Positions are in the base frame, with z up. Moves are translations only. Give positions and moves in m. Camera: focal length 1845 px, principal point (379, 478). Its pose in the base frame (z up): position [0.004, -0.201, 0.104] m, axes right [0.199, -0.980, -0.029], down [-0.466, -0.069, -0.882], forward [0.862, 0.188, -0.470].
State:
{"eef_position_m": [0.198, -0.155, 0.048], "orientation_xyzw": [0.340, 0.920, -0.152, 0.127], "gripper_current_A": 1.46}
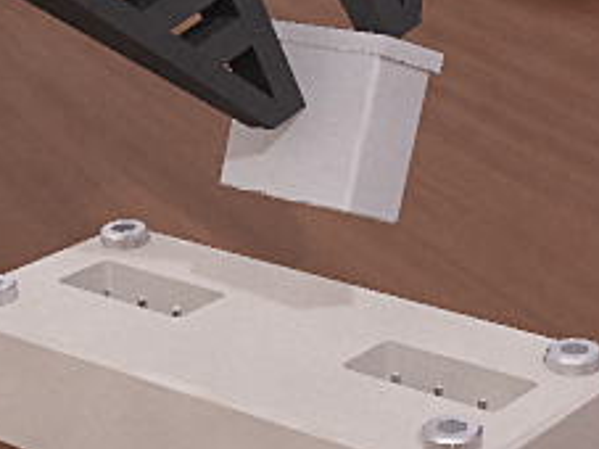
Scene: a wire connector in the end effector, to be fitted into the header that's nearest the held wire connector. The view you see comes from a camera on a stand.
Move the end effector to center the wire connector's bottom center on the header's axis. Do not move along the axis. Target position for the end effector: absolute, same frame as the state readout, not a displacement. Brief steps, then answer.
Now at [0.198, -0.155, 0.048]
Move by [-0.002, -0.015, 0.000]
x: 0.198 - 0.002 = 0.196
y: -0.155 - 0.015 = -0.170
z: 0.048 + 0.000 = 0.048
Answer: [0.196, -0.170, 0.048]
